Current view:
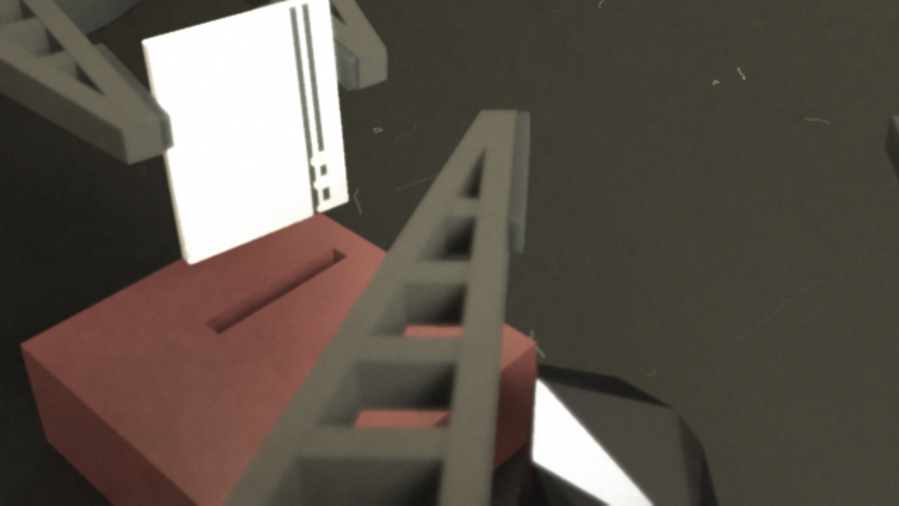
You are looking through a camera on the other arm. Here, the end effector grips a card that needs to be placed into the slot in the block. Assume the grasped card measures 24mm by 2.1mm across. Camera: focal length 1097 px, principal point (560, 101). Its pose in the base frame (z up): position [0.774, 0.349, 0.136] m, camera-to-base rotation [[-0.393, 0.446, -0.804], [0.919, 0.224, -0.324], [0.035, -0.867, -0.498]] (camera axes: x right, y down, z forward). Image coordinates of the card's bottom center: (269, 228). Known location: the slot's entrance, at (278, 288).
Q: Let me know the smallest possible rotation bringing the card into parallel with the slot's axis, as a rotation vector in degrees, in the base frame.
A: [-2, 1, 0]
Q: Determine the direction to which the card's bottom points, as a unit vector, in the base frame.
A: [0.02, 0.04, -1.00]
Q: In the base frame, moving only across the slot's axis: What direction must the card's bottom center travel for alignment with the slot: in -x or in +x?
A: -x
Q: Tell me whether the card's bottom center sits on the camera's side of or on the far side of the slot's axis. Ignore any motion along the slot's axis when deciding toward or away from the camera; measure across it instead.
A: camera's side
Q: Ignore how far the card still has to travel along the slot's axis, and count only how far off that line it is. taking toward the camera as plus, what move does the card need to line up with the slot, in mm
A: -15.3 mm
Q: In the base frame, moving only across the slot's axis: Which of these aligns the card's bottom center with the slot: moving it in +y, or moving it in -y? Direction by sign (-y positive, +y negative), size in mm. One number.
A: 9.5
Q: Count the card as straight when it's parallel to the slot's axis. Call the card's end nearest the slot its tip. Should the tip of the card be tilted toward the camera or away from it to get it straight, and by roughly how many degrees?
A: Away from the camera, 2.5°
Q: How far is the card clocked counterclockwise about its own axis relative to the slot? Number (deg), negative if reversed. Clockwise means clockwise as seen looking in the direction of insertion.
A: -10.6
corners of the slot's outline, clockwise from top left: (203, 323), (332, 247), (347, 256), (218, 334)
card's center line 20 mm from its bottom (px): (250, 102)
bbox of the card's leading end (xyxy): [183, 195, 348, 265]
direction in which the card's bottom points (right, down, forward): [0.00, 0.88, 0.47]
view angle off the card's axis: 56.8°
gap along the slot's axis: 23.0 mm
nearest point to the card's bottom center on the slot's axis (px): (264, 169)
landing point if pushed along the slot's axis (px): (283, 353)
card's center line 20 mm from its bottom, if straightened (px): (254, 104)
